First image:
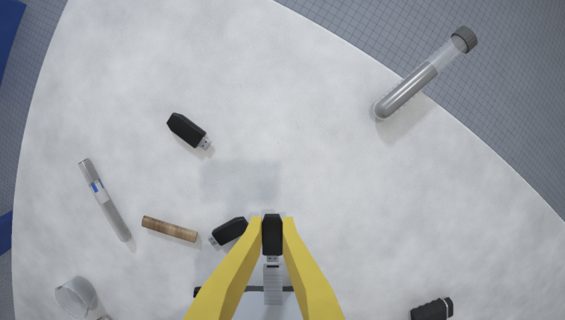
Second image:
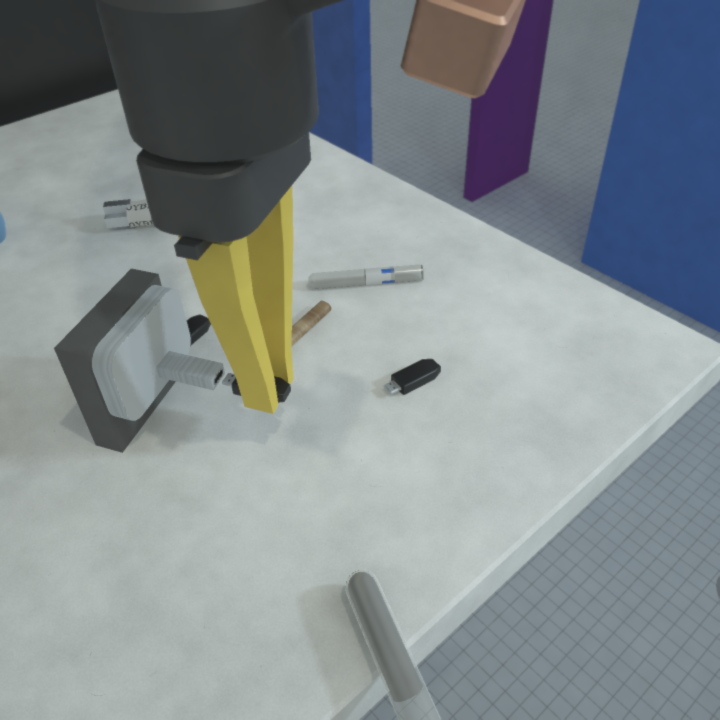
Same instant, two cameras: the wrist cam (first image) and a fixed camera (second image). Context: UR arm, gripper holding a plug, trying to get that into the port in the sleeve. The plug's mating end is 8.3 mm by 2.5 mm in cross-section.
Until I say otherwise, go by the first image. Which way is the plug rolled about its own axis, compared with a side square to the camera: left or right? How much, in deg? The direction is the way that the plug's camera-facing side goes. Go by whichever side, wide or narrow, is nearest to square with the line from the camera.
Hard to tell from this view: somewhere between 12.0 degrees left and 24.0 degrees right. I'd look again from closer, or from another side.
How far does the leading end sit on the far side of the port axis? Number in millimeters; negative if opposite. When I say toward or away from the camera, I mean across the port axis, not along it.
0.0
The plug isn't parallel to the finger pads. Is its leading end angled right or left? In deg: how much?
0.0 degrees
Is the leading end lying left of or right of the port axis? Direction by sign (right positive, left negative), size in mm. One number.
0.0
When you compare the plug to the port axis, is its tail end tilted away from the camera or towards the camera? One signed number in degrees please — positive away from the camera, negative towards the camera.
0.0
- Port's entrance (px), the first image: (272, 266)
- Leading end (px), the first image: (272, 261)
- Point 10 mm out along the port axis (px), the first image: (272, 254)
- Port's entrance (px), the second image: (218, 376)
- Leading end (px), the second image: (225, 378)
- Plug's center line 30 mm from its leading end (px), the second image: (277, 390)
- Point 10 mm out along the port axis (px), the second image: (235, 380)
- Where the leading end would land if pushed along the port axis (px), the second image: (218, 376)
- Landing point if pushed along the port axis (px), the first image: (272, 266)
